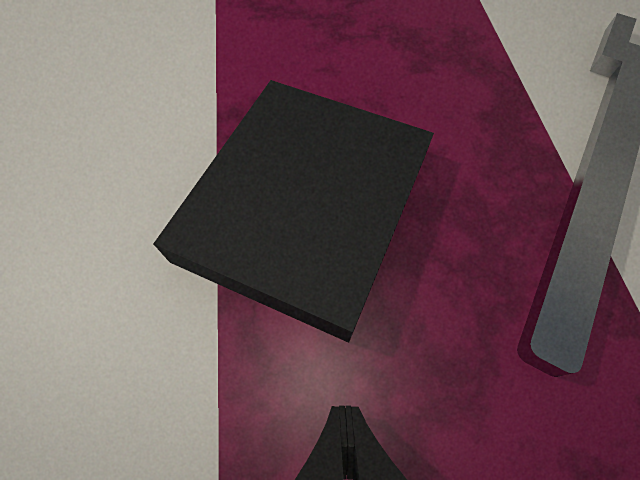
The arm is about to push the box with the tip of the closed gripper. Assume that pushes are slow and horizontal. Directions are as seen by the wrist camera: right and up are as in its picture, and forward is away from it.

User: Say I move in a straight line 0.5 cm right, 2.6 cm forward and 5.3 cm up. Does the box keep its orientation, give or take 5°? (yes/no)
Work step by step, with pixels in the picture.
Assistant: The push goes from (344, 420) to (350, 287).
In the picture, it goes mostly up.
The center of mass is at (305, 196).
The push's line passes right of the center of mass.
Pushing up, right of the center of mass, turns it counterclockwise.
Answer: no
